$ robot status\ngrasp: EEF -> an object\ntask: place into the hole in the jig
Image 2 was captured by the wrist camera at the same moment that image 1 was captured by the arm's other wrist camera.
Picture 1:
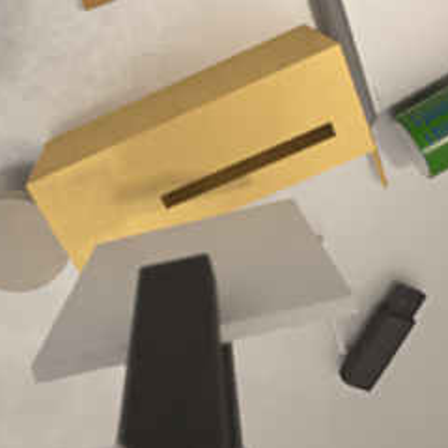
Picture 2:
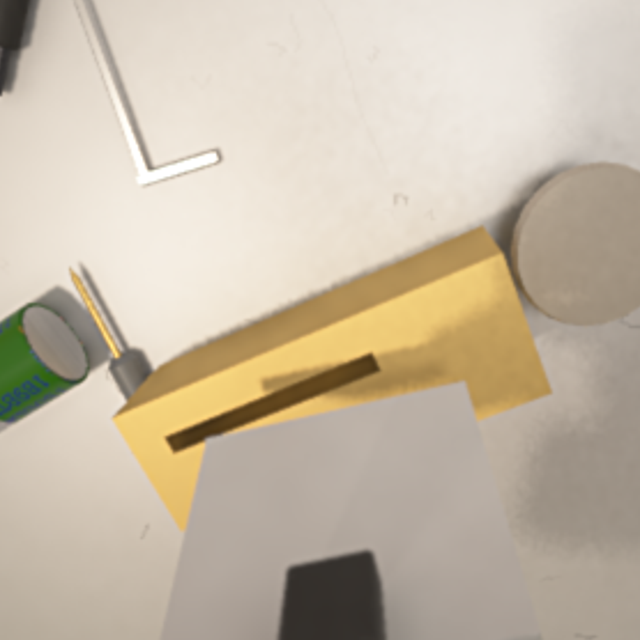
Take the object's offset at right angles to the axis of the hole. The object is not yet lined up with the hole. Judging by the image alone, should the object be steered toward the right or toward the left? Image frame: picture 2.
Toward the left
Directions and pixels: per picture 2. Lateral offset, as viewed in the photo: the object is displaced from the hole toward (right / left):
Right
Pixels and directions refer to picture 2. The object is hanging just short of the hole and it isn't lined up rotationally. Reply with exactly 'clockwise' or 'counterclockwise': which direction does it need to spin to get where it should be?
counterclockwise
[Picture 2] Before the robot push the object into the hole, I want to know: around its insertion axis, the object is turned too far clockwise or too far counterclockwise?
Too far clockwise
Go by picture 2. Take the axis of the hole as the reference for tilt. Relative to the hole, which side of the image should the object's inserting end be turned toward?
Right
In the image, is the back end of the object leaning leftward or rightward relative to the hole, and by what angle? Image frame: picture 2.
Rightward, 8°
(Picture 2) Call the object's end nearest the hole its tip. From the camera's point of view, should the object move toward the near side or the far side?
Toward the far side.
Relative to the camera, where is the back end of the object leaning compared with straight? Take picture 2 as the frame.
Away from the camera
